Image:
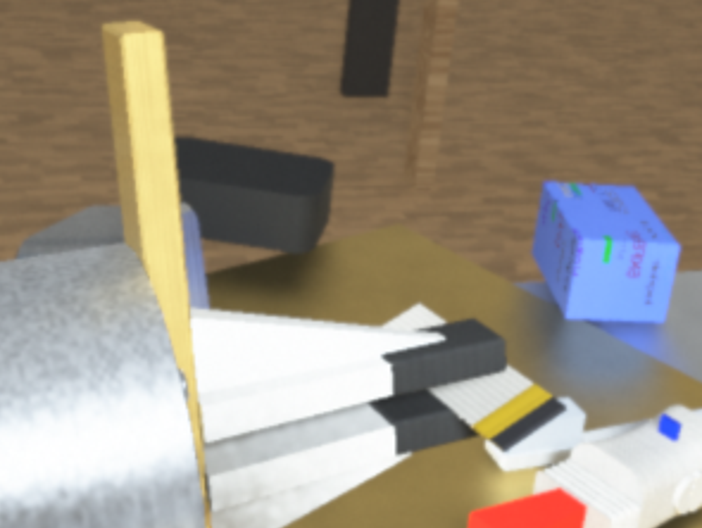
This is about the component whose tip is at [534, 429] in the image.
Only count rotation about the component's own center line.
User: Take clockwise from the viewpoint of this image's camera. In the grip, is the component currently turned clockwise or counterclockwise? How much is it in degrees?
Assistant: 22 degrees counterclockwise

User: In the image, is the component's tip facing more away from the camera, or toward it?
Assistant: toward
